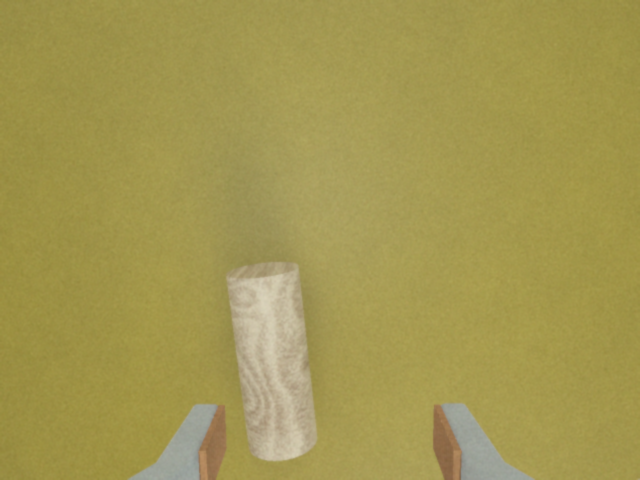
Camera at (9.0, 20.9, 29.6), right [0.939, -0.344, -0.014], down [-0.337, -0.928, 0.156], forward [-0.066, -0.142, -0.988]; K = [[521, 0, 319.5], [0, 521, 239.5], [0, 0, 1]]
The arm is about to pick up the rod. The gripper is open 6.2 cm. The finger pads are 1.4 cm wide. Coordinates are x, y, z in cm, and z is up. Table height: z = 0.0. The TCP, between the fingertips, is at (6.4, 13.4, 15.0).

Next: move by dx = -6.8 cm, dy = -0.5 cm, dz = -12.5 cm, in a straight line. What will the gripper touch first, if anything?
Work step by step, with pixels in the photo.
Path of the gripper's tip: (329, 426) to (213, 356)
Height above the table: 15.0 cm to 2.5 cm
After 12.8 cm, a finger hits the rod at (281, 372).
Answer: The rod

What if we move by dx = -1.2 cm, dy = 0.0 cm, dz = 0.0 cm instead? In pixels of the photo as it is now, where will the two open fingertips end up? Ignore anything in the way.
(189, 438) and (395, 438)

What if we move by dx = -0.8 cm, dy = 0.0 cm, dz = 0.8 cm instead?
(196, 449) and (413, 448)

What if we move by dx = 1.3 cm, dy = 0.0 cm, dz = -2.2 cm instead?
(273, 382) and (456, 381)
